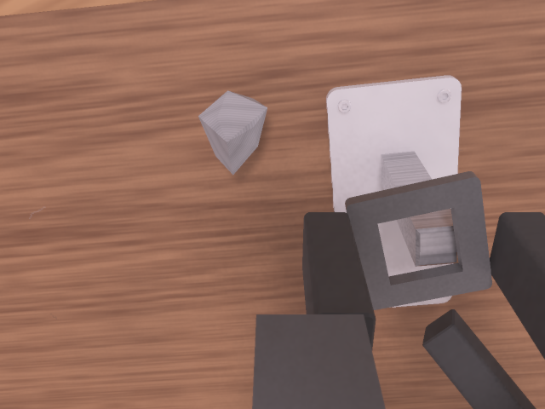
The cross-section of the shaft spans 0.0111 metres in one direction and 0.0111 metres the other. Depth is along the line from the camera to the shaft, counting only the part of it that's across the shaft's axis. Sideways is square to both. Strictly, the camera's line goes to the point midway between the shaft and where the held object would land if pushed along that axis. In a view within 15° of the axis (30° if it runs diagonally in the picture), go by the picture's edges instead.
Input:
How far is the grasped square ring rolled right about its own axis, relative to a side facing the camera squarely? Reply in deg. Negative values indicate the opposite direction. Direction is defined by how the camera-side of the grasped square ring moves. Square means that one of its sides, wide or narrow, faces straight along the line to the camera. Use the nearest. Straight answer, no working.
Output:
11

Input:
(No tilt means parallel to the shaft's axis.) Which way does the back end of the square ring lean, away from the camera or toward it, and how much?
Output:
Toward the camera, 2 degrees.

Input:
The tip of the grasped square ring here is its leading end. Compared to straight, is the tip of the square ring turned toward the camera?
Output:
No

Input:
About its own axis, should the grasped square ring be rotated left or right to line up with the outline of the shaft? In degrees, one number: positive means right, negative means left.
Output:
9

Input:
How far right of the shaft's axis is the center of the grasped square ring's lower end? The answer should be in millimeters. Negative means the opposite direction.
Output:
-4

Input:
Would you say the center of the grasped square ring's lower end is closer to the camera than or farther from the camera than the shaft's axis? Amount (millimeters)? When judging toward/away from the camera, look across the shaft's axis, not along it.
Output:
5 mm closer

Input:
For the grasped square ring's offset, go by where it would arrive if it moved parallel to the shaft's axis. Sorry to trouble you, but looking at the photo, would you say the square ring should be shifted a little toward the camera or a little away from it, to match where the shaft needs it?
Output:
away

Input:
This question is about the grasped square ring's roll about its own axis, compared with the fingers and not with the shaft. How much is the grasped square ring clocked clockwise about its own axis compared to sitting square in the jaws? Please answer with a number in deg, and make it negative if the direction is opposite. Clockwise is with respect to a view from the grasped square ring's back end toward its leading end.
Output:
-15

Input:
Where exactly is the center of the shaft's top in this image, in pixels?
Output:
x=438, y=248

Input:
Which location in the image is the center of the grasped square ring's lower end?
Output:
x=417, y=239

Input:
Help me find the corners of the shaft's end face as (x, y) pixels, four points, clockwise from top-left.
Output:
x=420, y=233, x=458, y=230, x=456, y=262, x=419, y=265

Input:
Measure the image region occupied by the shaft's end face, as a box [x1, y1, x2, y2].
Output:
[419, 230, 458, 265]

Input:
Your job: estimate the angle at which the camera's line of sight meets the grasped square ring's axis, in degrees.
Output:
31

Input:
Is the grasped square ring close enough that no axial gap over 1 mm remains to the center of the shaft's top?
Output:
yes

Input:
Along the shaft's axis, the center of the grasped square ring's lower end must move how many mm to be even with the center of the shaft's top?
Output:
1 mm

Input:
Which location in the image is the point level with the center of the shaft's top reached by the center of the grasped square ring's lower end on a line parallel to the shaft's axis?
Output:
x=416, y=237
